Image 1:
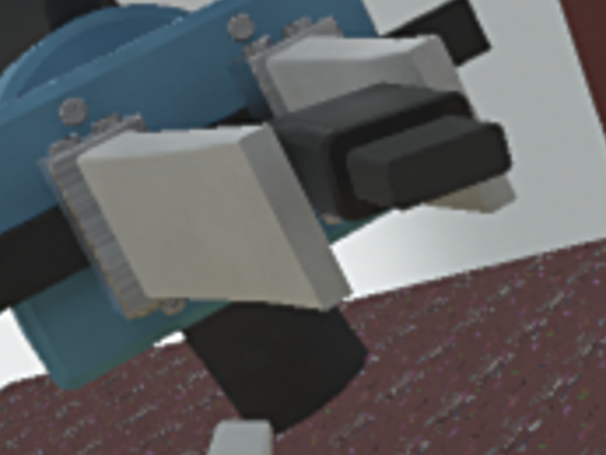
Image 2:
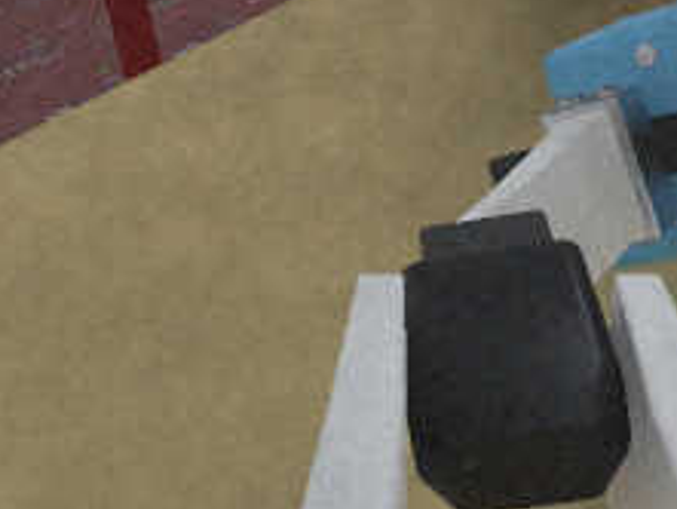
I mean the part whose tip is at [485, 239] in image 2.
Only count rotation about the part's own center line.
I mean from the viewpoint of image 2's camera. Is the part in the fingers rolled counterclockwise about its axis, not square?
yes

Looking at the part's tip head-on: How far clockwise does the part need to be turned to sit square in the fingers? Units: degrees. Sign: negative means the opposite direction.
-9

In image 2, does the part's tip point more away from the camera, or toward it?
away

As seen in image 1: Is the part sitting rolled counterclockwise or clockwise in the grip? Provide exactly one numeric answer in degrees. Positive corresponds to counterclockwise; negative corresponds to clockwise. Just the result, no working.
-9

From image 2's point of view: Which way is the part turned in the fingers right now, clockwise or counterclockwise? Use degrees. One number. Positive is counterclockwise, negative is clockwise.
+9
